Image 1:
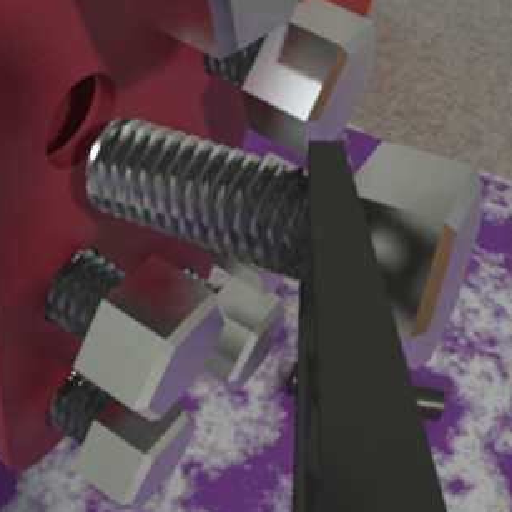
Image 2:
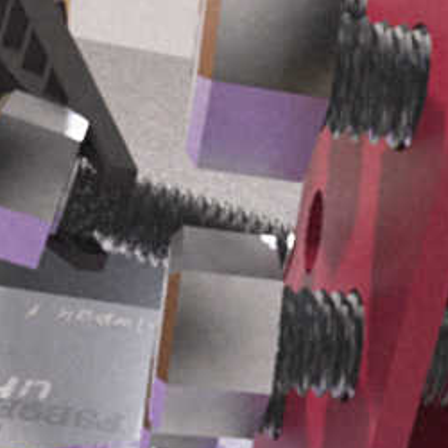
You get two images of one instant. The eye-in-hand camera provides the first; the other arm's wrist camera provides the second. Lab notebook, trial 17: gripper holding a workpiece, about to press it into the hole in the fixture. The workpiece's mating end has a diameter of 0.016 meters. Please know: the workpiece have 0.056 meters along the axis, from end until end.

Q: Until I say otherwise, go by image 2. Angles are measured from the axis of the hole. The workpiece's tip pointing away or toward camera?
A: away

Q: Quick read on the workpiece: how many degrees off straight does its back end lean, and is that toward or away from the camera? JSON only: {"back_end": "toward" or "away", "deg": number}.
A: {"back_end": "toward", "deg": 6}

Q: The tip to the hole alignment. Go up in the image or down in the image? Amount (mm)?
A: Up, 6.7 mm

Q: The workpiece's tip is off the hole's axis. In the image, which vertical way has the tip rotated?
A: Down

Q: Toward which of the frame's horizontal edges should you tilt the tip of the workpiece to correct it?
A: Toward the top edge
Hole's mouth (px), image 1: (82, 121)
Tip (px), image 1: (113, 162)
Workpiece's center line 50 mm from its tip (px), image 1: (411, 259)
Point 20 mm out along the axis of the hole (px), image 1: (184, 180)
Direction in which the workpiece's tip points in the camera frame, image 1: [-0.89, -0.26, 0.38]
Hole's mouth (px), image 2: (313, 231)
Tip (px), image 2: (280, 262)
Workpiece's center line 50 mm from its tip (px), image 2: (16, 175)
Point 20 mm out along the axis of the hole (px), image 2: (209, 218)
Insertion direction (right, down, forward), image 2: [0.97, 0.13, 0.21]
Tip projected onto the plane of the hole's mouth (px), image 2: (308, 266)
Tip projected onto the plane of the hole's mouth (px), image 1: (88, 147)

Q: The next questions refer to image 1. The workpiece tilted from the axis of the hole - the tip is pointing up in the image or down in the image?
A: Down

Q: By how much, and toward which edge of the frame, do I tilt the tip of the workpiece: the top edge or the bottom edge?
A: 10° toward the top edge
